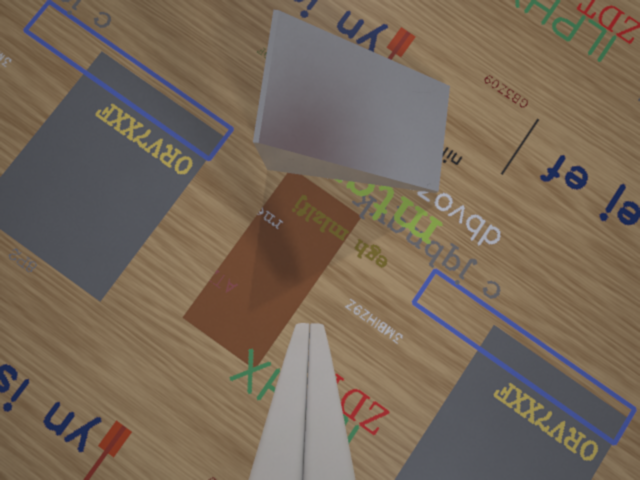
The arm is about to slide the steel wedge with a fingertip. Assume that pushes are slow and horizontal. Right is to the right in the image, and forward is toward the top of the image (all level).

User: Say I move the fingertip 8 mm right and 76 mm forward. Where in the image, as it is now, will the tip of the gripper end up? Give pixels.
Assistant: (329, 147)

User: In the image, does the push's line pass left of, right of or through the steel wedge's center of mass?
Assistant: Through it

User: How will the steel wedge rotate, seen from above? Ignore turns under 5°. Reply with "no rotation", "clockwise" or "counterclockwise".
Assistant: no rotation
